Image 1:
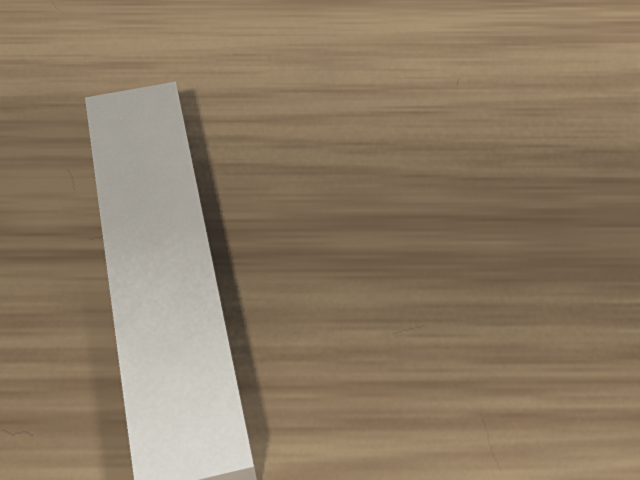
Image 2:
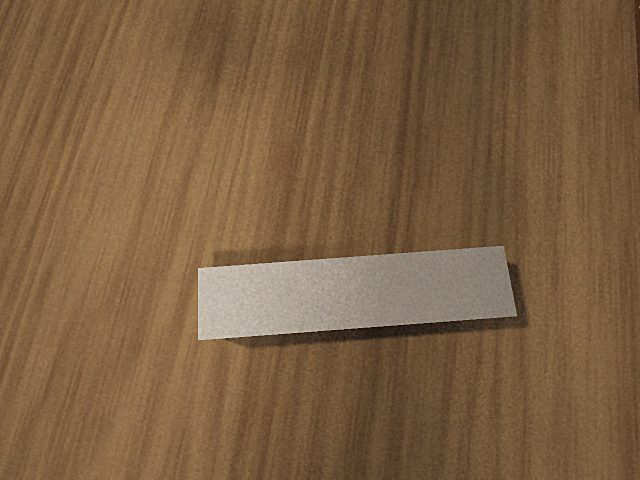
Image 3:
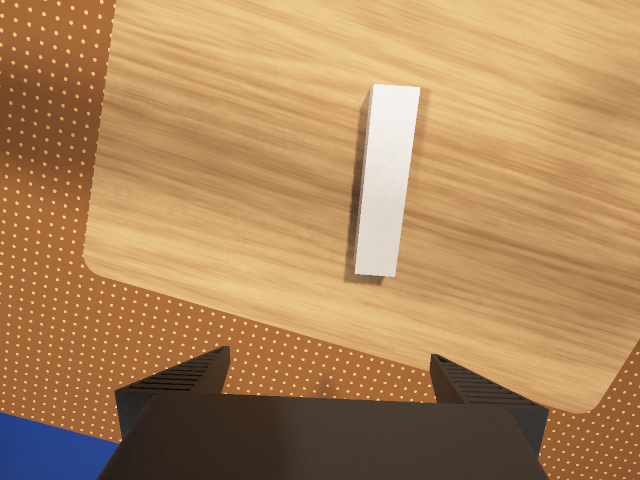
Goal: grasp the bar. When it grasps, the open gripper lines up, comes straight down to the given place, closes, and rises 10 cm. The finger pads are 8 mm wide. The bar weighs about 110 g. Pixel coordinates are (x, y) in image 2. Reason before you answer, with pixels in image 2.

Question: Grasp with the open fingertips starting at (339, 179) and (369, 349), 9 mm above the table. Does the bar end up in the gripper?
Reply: Way in: clear.
The fingers overlap it by 19 mm from their tips.
Width at the pads: 31 mm
Once gripped, the pads press on it head-on.
Weight: about 110 g
Center of mass: (352, 294), 4 mm horizontally from the middle of where it's gripped
The pads can hold that.
Answer: Yes.
